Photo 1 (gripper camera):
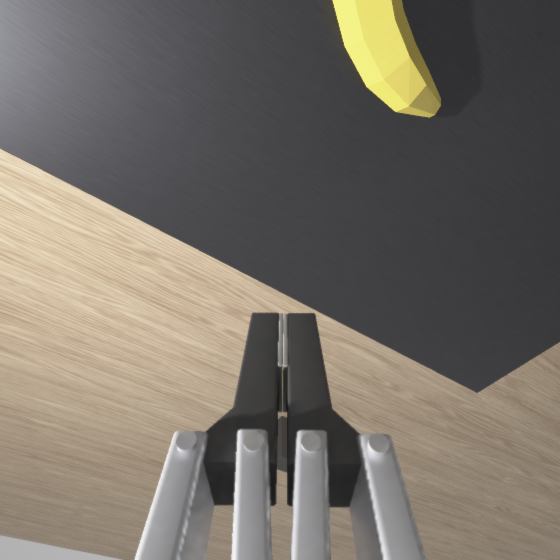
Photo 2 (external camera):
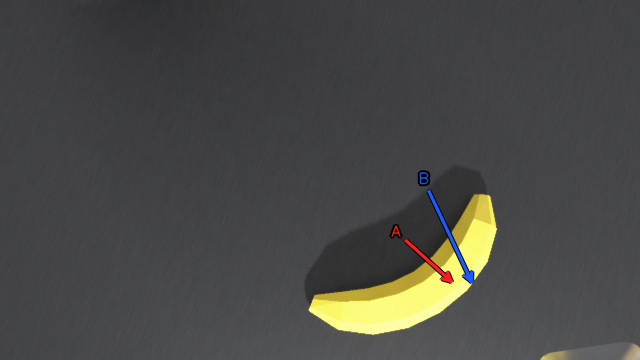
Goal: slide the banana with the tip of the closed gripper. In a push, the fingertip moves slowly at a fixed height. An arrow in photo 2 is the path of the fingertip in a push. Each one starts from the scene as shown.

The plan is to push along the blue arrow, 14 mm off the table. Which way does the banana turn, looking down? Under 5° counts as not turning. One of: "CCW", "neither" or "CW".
CW

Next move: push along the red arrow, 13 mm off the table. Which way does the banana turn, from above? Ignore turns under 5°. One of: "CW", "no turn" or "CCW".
CW
